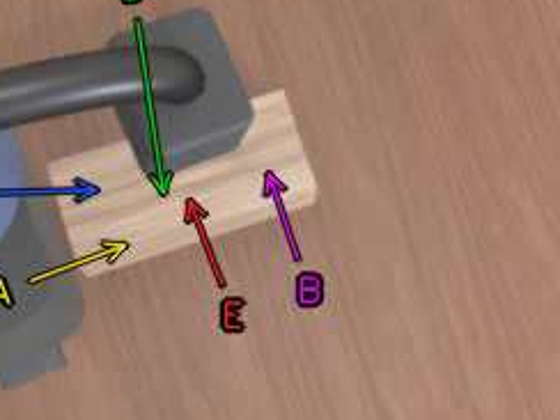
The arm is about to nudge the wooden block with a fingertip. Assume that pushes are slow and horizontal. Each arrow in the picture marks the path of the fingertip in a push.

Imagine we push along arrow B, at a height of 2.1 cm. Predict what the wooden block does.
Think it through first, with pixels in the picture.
The push goes from [297, 258] to [269, 174].
In the picture, it goes mostly up.
The center of mass is at [184, 184].
The push's line passes right of the center of mass.
Pushing up, right of the center of mass, turns it counterclockwise.
Answer: It slides, and turns counterclockwise by about 20° (seen from above).
